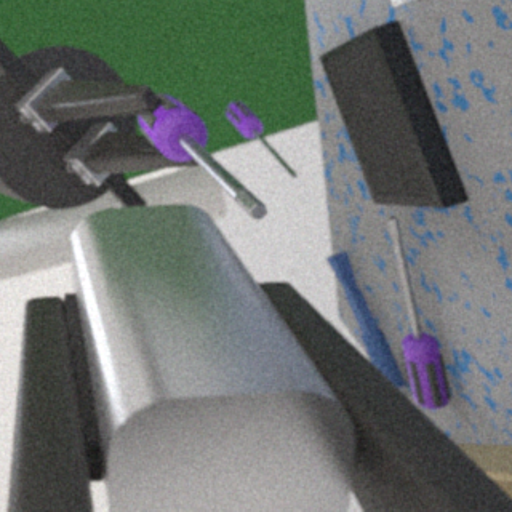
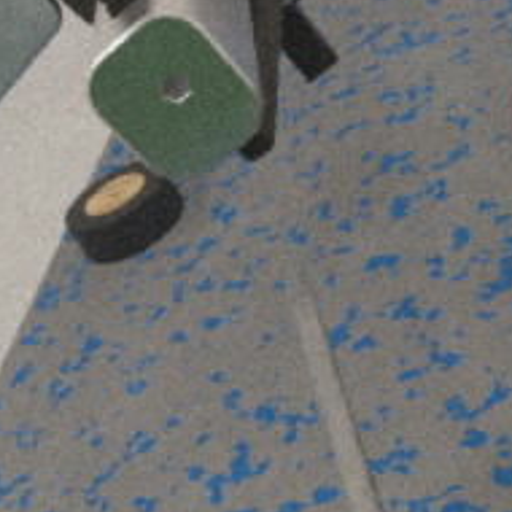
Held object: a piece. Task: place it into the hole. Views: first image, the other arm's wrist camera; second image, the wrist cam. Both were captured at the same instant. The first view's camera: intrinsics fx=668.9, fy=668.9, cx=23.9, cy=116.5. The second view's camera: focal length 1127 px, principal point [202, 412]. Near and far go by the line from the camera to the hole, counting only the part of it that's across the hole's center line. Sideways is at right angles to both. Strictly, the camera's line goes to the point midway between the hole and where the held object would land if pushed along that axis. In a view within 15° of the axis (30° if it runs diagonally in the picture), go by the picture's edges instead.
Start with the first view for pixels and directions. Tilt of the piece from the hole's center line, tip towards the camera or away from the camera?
towards
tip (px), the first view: [258, 212]
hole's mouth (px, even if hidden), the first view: [135, 270]
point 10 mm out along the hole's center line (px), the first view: [126, 246]
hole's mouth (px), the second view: [175, 87]
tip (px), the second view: [295, 275]
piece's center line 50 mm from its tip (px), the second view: [355, 474]
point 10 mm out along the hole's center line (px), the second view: [175, 114]
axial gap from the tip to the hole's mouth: 20.1 mm
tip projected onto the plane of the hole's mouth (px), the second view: [286, 213]
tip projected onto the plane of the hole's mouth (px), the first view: [297, 256]
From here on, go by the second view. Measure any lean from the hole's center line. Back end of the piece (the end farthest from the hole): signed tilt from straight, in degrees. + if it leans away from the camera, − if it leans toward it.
-2°
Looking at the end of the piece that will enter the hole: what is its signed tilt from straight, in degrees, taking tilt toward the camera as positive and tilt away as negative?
-2°
